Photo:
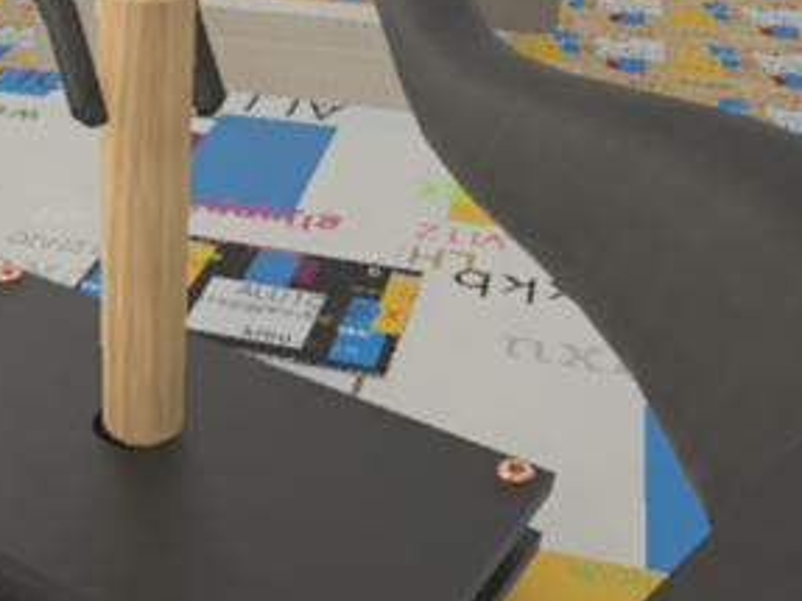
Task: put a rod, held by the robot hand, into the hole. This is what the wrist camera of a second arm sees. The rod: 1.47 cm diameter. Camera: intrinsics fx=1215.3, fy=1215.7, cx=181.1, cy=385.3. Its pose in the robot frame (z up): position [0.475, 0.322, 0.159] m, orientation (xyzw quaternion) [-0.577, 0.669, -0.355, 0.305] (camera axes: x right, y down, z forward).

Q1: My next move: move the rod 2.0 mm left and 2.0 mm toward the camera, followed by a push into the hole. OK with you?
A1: Not yet. That move goes the wrong way. Move the rod 2.0 mm left and 2.0 mm away from the camera. Then slide it straight in.

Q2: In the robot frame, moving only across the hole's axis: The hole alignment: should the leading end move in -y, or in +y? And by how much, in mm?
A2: +y, 1.7 mm

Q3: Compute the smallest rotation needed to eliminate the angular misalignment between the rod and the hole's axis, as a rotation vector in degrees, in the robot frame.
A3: [-1, 0, 0]

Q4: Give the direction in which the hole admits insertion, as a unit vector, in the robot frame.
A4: [0.00, 0.00, -1.00]

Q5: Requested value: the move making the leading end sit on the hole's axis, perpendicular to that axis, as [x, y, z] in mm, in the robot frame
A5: [2.2, 1.7, 0.0]
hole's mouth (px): [133, 423]
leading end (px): [143, 428]
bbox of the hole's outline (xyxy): [91, 399, 174, 448]
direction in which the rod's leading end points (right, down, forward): [-0.02, 0.83, 0.56]
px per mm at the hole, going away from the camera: 3.1
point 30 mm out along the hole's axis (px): [129, 283]
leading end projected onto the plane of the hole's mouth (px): [143, 429]
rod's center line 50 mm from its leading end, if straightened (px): [139, 180]
